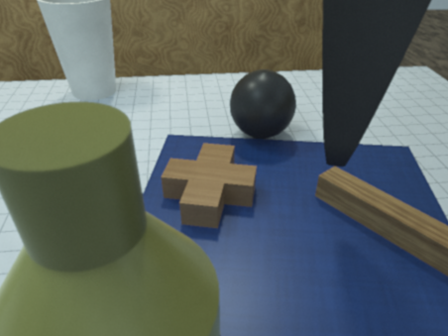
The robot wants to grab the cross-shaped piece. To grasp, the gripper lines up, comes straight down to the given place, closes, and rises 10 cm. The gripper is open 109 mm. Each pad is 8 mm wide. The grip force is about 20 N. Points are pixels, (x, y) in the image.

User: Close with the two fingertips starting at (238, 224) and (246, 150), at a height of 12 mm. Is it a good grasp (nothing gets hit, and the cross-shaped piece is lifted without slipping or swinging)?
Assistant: Yes.
